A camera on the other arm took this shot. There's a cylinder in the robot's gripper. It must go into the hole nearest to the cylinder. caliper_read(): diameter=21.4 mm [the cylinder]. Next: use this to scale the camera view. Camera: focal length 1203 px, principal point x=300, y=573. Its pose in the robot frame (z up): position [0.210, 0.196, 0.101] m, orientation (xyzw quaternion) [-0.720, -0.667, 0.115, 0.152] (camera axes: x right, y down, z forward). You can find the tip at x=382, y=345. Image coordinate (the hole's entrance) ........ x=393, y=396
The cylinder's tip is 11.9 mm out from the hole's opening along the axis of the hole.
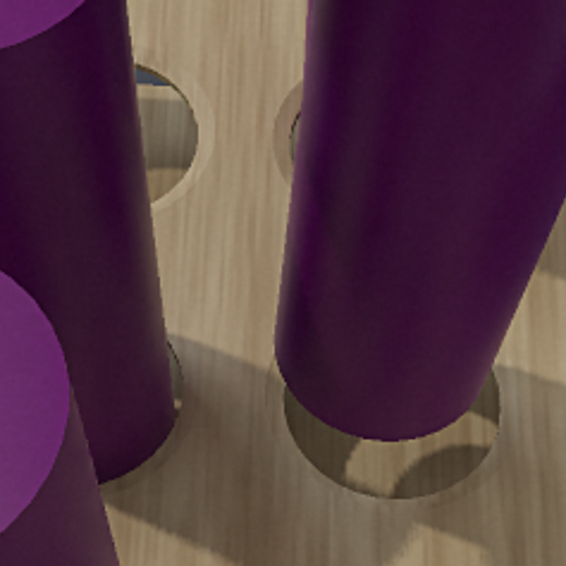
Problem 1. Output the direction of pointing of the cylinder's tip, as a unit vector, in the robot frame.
[0.00, -0.05, -1.00]
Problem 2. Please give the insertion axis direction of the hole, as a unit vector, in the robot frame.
[0.00, 0.00, -1.00]
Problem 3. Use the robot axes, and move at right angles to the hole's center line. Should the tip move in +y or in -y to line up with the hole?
+y
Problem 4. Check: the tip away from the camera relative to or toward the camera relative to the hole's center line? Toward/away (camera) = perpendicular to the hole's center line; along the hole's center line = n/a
Toward
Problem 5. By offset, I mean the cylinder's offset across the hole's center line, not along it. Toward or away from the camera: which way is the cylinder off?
Toward the camera
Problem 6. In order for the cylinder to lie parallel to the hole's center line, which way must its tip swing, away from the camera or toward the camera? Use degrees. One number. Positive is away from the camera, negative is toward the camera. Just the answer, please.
1
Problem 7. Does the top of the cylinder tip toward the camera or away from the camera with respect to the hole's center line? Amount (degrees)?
Away, 1 degree
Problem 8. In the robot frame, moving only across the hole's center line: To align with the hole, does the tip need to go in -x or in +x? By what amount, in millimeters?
-x, 1.1 mm
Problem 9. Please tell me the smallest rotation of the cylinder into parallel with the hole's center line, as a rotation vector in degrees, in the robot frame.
[3, 0, 0]
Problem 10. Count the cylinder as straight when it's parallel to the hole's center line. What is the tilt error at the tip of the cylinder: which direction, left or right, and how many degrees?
Left, 3°
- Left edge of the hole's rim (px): x=285, y=375
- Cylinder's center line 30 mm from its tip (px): x=441, y=126
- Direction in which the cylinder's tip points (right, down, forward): [-0.09, 0.37, 0.92]
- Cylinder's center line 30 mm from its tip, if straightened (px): x=422, y=126
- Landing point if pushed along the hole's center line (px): x=371, y=405
